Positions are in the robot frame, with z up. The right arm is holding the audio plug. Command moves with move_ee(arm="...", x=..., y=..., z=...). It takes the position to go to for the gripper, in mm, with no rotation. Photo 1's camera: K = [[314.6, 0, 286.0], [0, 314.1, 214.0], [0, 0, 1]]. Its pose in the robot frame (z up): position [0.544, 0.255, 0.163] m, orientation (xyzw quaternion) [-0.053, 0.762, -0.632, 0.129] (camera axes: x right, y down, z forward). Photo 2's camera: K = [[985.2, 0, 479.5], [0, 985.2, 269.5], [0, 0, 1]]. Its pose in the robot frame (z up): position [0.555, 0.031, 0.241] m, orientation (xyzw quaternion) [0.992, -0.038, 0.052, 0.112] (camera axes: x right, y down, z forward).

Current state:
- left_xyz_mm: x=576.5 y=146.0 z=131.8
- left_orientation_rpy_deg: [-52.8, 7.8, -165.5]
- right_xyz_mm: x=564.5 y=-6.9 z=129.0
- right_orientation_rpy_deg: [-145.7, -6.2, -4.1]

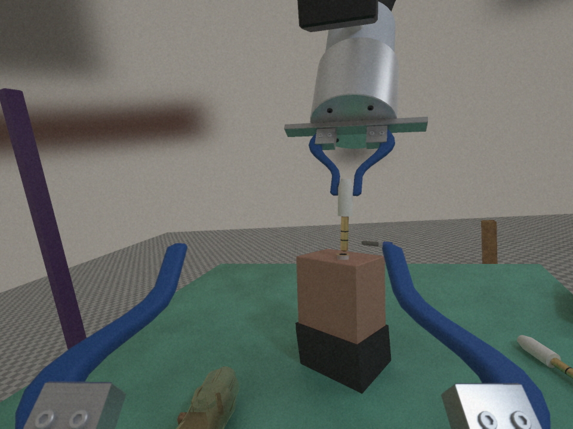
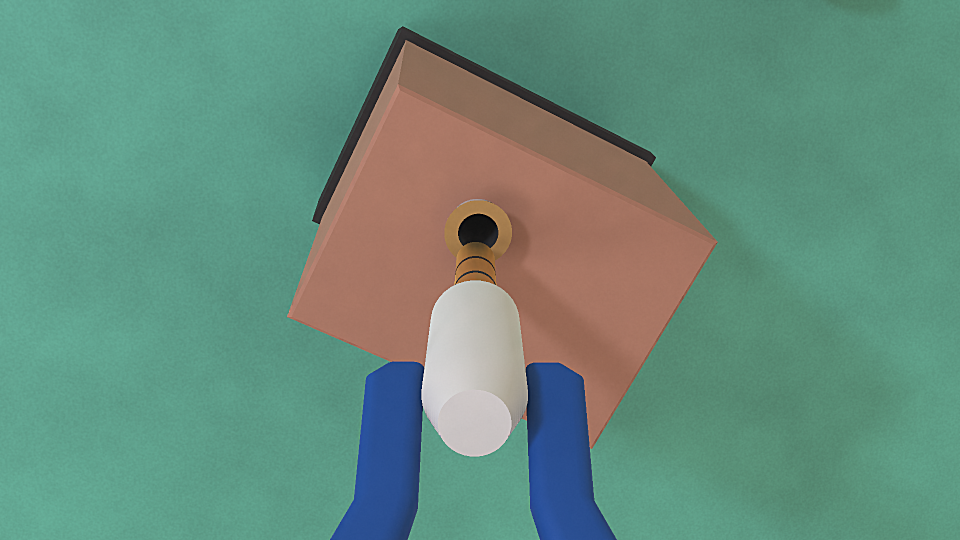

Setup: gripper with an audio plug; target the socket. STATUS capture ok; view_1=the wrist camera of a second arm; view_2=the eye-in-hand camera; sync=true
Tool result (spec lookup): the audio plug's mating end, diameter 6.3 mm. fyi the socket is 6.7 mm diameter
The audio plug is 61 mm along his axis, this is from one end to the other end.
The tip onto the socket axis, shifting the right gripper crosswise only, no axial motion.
move_ee(arm="right", x=565.2, y=-3.3, z=129.5)
